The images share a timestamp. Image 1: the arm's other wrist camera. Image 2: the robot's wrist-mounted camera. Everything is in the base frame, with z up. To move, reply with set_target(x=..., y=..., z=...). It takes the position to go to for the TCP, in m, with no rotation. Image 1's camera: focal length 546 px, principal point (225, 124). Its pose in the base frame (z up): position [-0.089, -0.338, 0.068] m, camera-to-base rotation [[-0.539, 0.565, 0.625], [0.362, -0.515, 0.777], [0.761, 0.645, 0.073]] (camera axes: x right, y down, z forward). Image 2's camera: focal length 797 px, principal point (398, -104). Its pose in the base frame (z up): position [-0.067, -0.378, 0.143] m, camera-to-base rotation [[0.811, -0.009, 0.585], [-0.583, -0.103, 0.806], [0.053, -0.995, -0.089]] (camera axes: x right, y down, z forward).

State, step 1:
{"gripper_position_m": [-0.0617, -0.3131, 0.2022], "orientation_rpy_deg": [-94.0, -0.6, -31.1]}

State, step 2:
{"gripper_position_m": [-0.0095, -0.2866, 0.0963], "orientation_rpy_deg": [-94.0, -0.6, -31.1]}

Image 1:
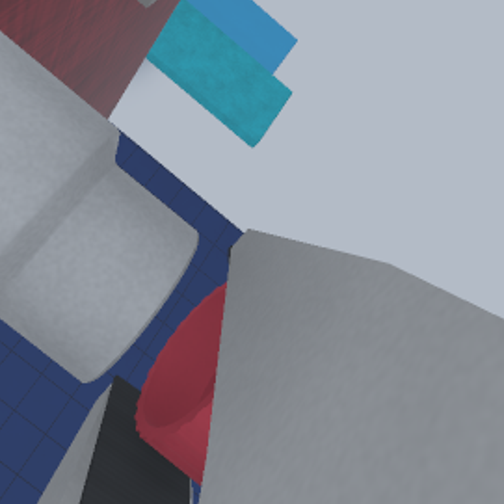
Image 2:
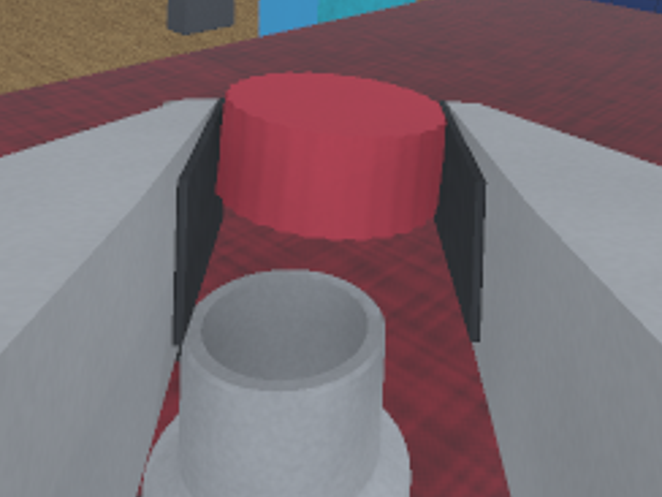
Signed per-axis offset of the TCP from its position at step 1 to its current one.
[0.0522, 0.0265, -0.1059]

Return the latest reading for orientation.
[-94.0, -0.6, -31.1]

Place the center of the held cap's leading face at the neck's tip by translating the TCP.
set_target(x=-0.0177, y=-0.2916, z=0.0833)
